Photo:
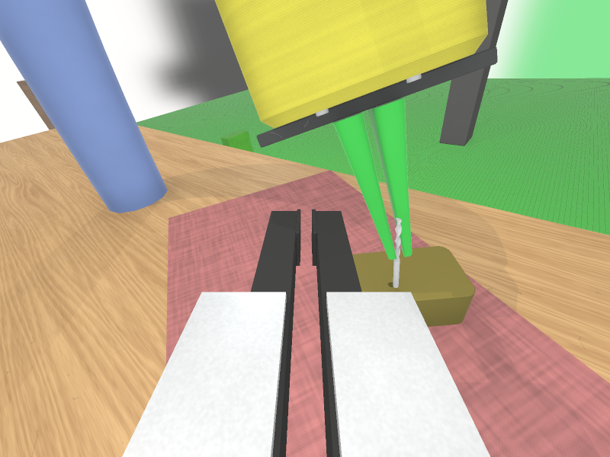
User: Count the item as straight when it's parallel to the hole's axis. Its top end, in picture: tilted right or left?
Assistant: left
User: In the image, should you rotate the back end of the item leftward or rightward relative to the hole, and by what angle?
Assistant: Rightward, 3°
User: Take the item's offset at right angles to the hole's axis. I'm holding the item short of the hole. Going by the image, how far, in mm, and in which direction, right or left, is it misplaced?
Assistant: 3 mm, right
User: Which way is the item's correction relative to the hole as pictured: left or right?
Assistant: Left
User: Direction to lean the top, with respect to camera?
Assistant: Away from the camera.
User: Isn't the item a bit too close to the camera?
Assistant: Yes
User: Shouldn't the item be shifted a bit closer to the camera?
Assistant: No
